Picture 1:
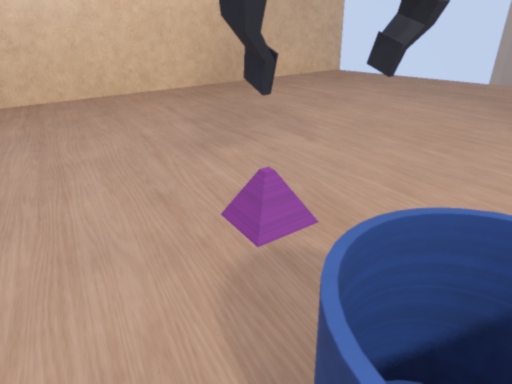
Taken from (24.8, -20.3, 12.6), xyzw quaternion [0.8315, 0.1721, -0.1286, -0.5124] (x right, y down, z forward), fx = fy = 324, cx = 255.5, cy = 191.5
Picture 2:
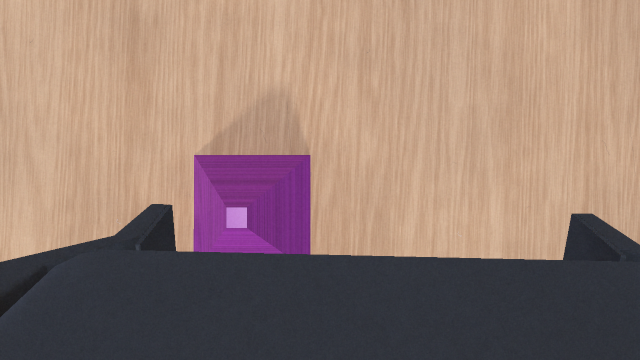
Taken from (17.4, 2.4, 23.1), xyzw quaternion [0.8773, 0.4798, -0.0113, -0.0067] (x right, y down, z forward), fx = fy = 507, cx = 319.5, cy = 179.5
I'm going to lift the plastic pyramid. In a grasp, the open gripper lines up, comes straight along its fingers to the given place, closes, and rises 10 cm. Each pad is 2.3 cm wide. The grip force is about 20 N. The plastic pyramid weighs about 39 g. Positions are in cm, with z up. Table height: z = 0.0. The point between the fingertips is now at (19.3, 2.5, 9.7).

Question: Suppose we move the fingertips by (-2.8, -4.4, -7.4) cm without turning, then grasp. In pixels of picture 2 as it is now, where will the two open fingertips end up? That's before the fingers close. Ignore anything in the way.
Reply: (103, 225) and (351, 230)

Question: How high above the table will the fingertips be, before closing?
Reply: 2.3 cm

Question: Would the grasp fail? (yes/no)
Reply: yes

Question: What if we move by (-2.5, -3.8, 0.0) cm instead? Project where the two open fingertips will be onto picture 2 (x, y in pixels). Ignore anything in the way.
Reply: (6, 243) and (390, 252)

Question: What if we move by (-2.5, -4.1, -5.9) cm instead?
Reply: (96, 232) and (362, 238)

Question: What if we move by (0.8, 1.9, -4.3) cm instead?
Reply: (269, 221) and (562, 227)

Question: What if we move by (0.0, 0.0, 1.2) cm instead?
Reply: (160, 250) and (587, 260)

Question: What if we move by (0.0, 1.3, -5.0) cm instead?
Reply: (246, 211) and (529, 217)

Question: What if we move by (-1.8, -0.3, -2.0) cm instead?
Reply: (156, 193) and (492, 200)
